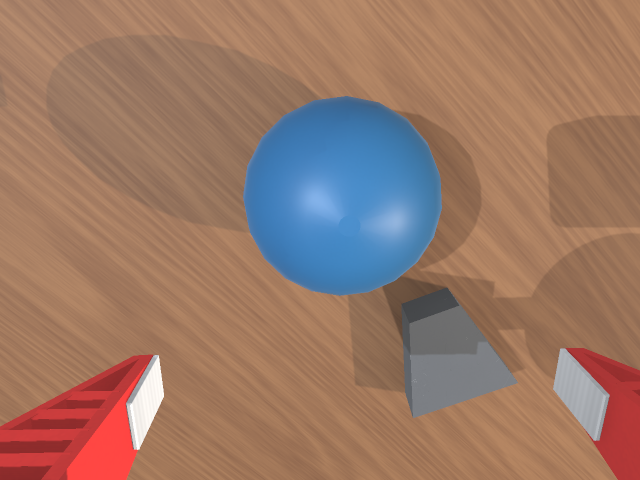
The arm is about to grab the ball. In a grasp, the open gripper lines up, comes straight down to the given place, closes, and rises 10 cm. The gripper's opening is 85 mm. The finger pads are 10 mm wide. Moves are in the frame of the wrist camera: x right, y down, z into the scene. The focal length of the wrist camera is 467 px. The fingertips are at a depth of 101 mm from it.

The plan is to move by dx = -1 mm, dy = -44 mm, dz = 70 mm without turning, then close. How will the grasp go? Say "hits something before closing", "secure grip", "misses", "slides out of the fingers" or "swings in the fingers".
secure grip

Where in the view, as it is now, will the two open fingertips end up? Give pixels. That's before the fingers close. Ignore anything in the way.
[223, 197] and [456, 194]

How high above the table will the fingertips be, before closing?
36 mm

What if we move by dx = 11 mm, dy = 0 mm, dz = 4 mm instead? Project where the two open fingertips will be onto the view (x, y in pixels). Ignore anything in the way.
[215, 369] and [593, 363]

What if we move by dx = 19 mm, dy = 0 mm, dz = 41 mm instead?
[270, 336] and [550, 331]
